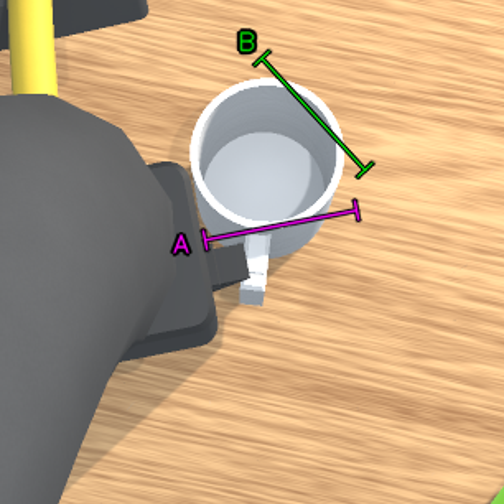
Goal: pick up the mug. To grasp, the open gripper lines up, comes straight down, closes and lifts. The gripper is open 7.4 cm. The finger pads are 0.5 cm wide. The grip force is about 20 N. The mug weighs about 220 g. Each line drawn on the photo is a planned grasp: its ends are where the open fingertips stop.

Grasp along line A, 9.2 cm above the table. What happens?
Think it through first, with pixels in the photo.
Open fingertips: (205, 240) and (356, 210)
Way in: clear.
The fingers overlap it by 1.0 cm from their tips.
They meet a corner or a slope.
That's too steep for friction to hold.
Answer: It slips out as the fingers close.
